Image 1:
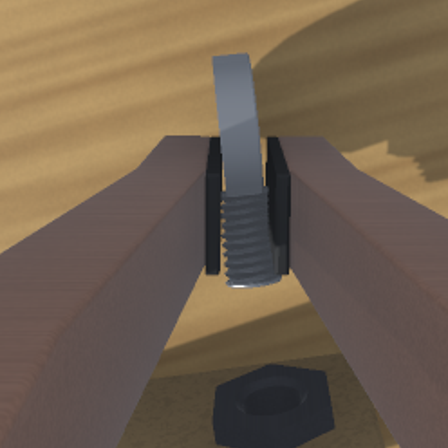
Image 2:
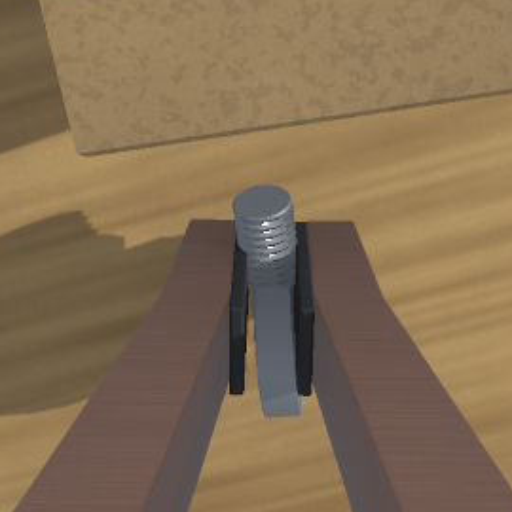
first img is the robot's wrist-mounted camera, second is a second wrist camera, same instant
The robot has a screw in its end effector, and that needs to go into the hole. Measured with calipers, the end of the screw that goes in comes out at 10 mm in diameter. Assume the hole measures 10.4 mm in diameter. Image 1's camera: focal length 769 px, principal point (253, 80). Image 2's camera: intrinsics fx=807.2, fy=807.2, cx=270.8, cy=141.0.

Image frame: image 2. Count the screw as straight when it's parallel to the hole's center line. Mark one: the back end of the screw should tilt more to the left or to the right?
right
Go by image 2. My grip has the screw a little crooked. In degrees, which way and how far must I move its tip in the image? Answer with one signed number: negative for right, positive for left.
2°
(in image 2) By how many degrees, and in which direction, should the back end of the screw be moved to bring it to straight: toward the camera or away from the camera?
11°, toward the camera
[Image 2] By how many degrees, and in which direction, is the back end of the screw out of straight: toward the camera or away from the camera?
11°, away from the camera
